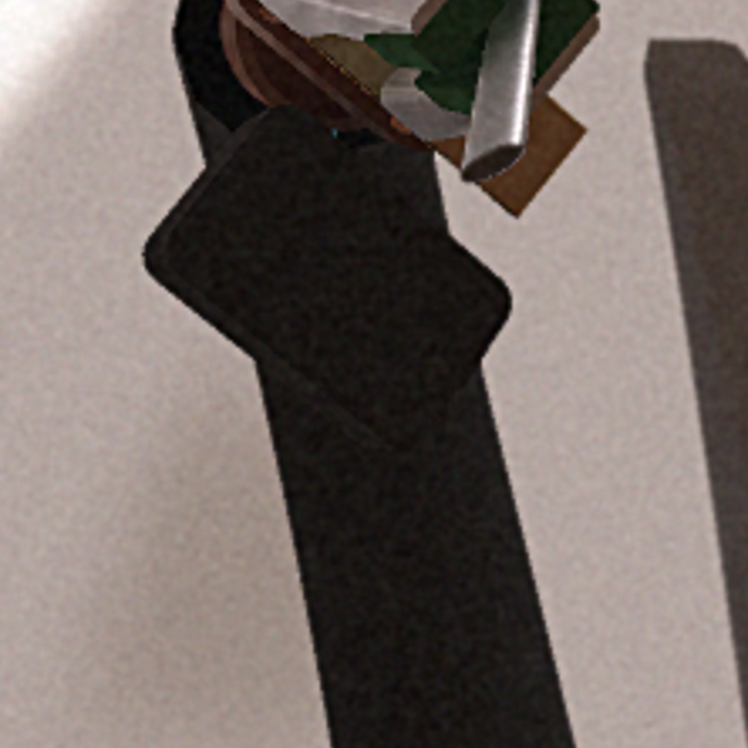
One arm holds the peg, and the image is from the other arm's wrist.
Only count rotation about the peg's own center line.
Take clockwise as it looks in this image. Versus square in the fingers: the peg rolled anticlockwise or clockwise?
clockwise
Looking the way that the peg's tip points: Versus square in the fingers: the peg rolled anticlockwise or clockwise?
anticlockwise
